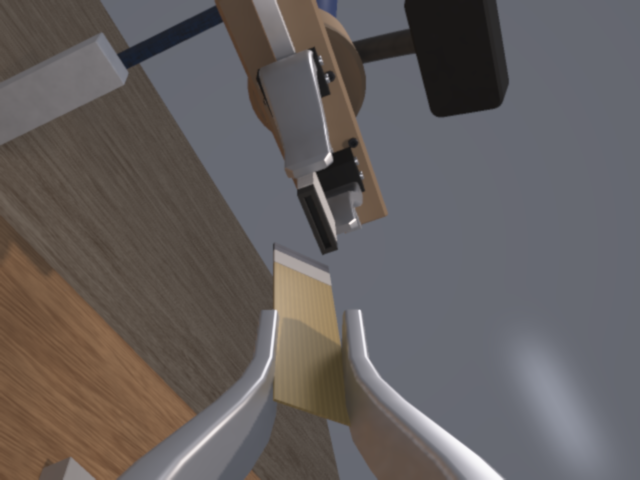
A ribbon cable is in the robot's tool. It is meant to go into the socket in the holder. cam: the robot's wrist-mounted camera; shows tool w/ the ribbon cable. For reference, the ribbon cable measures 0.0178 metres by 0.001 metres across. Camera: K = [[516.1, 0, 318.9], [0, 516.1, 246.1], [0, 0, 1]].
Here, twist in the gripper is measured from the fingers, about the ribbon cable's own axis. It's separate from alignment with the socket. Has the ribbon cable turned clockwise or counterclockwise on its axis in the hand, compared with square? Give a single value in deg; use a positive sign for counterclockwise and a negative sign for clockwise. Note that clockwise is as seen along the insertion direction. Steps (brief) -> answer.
Across its tip, its midline runs from (273, 243) to (327, 267)
Square in the fingers, that would run from (270, 256) to (331, 254)
So it's rolled about 30° clockwise
Answer: -30

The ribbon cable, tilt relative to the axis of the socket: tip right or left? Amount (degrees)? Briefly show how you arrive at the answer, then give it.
Tip at (301, 255)
50 mm back along its center line: (312, 384)
If it were straight, that would be at (298, 371)
The difference has a component of 12.9 px right
At about 4.88 px/mm, that's 12.9 / 4.88 = 2.6 mm
Its back end leans asin(2.6 / 50) = 3° that way, so its tip points left
Answer: left, 3°

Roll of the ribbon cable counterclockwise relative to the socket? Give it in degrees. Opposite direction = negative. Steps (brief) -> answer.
Across its tip, its midline runs from (273, 243) to (327, 267)
Matched to the socket, that would run from (289, 230) to (311, 278)
So it's rolled about 40° counterclockwise
Answer: +40

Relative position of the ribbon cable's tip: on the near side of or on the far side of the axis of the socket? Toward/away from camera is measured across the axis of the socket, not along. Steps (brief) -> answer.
Tip at (301, 255), socket at (318, 223)
Gap along the axis ≈ 15.6 mm
Pushed straight in, it lands at (301, 232)
Its miss has a component of 8.7 px to the far side
Scale that way ≈ 2.88 px/mm
Offset = 8.7 / 2.88 = 3.0 mm
Answer: far side

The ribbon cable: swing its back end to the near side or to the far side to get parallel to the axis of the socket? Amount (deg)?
near side, 4°
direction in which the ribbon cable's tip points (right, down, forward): [-0.08, -0.52, 0.85]
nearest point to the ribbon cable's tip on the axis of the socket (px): (319, 245)
